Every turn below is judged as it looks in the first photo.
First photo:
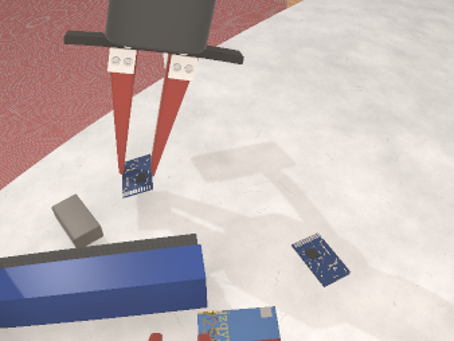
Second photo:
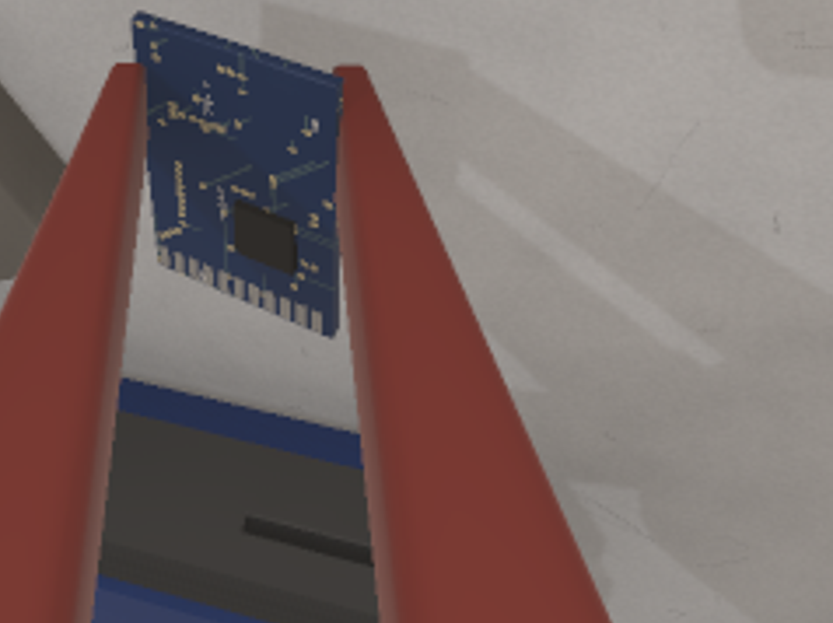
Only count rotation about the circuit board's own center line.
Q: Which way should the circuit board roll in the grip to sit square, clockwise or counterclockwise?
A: Clockwise
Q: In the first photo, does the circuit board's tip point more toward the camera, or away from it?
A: Toward
